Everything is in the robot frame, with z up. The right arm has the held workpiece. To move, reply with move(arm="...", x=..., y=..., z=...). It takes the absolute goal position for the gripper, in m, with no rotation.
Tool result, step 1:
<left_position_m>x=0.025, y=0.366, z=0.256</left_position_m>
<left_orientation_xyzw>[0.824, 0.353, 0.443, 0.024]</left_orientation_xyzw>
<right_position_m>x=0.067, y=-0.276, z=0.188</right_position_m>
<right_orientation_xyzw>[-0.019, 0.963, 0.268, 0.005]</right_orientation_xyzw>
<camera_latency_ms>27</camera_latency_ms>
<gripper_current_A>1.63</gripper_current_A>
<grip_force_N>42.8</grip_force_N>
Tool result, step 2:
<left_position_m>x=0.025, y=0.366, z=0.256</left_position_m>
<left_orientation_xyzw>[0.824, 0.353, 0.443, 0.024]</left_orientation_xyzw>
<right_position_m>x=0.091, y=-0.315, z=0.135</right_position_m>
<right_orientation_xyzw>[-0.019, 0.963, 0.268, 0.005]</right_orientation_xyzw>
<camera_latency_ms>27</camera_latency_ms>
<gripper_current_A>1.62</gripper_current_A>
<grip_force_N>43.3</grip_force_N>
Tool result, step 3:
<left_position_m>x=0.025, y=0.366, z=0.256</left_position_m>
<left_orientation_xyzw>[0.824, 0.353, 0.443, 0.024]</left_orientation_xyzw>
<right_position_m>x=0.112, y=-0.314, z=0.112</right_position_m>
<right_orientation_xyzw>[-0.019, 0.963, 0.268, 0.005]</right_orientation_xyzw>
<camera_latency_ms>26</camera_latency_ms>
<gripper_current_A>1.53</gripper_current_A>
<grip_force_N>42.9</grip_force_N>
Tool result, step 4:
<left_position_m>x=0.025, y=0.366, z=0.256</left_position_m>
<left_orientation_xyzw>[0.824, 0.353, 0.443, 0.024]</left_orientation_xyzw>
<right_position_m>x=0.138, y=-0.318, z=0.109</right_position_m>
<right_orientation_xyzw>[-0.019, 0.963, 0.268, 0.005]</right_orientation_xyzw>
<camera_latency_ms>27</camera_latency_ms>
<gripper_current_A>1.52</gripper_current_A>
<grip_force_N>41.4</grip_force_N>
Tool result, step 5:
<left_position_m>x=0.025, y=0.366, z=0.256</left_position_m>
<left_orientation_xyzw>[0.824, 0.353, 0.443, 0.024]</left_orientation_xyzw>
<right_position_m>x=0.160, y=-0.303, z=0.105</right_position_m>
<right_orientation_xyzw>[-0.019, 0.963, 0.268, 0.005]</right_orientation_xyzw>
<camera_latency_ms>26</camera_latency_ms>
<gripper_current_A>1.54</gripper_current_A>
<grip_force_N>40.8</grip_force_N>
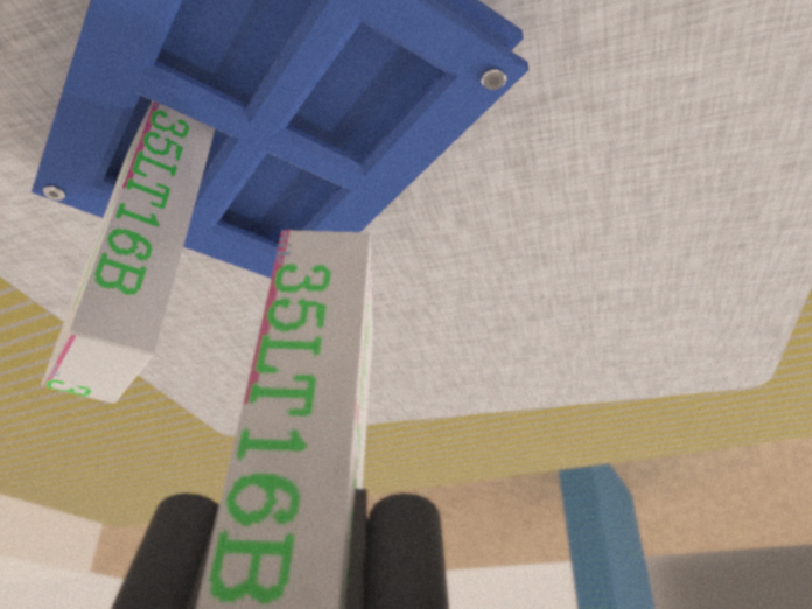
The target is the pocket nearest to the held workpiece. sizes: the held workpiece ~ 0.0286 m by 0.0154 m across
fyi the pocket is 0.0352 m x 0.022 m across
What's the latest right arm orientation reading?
[-0.019, 0.963, 0.268, 0.005]
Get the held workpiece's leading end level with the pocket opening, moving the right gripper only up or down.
move(arm="right", x=0.160, y=-0.303, z=0.058)
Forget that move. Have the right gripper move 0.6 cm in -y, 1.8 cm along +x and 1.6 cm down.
move(arm="right", x=0.178, y=-0.309, z=0.089)
